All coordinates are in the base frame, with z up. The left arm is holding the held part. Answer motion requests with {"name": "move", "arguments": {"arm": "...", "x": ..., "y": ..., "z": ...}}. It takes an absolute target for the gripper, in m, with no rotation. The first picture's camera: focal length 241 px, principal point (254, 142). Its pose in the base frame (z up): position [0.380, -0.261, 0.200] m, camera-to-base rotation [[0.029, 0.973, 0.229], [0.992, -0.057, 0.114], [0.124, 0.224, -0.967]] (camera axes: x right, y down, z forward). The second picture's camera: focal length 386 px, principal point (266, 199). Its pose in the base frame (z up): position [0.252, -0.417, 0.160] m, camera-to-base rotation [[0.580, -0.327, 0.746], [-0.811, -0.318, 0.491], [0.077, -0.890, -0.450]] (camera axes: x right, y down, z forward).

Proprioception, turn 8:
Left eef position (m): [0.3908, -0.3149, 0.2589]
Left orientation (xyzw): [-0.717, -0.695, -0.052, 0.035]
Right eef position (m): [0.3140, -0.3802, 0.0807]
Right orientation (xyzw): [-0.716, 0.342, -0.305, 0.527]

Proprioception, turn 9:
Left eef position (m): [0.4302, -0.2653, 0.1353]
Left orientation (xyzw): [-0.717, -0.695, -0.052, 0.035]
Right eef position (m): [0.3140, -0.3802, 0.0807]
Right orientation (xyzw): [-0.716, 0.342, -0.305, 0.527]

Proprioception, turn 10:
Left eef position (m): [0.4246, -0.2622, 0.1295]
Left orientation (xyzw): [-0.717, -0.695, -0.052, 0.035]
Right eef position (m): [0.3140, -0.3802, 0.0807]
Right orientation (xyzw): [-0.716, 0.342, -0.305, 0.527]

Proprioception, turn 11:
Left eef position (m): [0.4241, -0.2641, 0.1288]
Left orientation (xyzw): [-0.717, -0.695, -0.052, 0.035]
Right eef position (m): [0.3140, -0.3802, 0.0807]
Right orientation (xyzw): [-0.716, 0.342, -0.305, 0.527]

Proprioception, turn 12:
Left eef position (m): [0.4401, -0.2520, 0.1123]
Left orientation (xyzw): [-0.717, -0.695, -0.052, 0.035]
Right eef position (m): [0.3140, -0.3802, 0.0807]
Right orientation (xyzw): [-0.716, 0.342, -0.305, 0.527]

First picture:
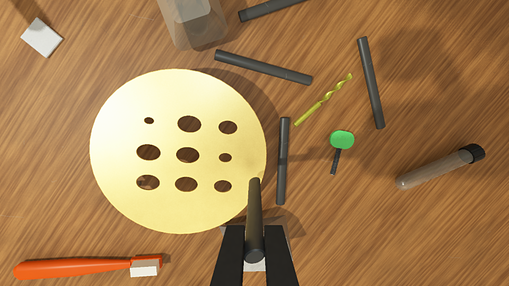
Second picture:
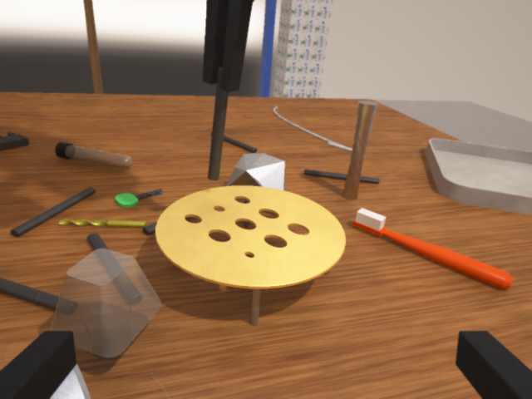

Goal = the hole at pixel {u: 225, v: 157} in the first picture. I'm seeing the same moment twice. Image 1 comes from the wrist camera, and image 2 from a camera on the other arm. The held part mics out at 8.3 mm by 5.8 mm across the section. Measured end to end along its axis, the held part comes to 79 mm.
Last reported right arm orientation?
[-0.716, 0.342, -0.305, 0.527]
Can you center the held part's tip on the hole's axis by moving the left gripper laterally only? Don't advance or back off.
{"name": "move", "arguments": {"arm": "left", "x": 0.4253, "y": -0.2712, "z": 0.1123}}
